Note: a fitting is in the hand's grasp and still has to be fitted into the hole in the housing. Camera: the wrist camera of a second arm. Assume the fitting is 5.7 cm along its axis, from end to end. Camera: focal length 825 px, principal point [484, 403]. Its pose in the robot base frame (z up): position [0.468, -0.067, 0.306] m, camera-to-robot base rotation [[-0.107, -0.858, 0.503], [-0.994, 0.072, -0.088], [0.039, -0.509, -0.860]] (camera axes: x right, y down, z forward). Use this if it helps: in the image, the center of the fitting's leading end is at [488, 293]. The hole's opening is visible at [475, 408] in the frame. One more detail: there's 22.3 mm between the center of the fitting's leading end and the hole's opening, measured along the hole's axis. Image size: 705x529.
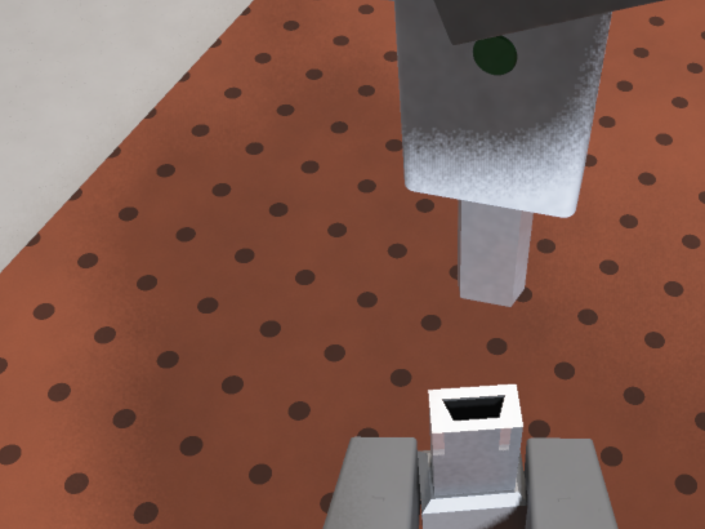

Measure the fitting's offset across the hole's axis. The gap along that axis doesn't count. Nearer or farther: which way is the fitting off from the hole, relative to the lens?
Nearer
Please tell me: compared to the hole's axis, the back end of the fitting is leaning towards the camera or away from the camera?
Towards
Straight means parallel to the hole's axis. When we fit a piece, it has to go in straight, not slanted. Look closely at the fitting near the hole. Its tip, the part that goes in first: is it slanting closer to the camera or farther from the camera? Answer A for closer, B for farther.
B
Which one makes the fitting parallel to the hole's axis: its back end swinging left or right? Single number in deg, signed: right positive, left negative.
0
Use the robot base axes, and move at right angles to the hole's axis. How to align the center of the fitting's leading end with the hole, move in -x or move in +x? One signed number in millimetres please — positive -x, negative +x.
-5.1
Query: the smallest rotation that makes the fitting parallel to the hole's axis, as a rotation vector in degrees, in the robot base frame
[0, 3, 0]
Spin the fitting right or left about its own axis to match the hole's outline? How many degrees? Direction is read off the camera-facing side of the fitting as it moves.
18° right
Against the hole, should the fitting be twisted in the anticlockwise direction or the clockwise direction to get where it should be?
anticlockwise
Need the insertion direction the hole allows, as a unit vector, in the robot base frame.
[-0.09, 0.00, -1.00]
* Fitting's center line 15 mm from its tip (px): [498, 133]
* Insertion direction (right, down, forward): [-0.03, 0.58, 0.81]
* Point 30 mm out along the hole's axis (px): [485, 168]
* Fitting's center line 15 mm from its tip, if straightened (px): [497, 125]
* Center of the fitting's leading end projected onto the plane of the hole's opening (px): [479, 450]
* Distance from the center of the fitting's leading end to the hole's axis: 5.1 mm
